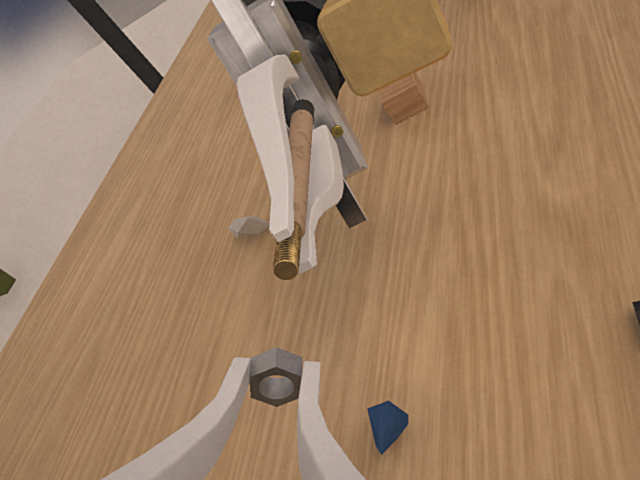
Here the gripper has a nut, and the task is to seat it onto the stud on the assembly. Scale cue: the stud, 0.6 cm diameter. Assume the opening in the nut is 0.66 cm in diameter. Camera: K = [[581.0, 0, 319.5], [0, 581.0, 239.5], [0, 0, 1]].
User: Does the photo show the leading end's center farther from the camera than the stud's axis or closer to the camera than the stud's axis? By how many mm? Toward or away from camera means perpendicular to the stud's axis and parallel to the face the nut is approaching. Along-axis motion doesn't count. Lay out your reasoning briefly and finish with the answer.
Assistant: Leading end at [277, 366], stud at [285, 270]
Gap along the axis ≈ 26.6 mm
Pushed straight on, it lands at [286, 278]
Its miss has a component of 7.5 px farther from the camera
Scale that way ≈ 3.45 px/mm
Offset = 7.5 / 3.45 = 2.2 mm
So: 2.2 mm farther

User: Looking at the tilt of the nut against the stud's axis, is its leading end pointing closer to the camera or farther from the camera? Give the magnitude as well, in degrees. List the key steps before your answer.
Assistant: If it were straight, the nut would be seen about 48° from end-on
It's seen about 48° from end-on
Its tail end leans 48 - 48 = 0°
So: 0 degrees

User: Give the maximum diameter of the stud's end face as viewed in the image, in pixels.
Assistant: 26

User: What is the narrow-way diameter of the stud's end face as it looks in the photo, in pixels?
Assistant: 20

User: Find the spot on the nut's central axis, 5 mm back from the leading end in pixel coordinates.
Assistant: [276, 387]
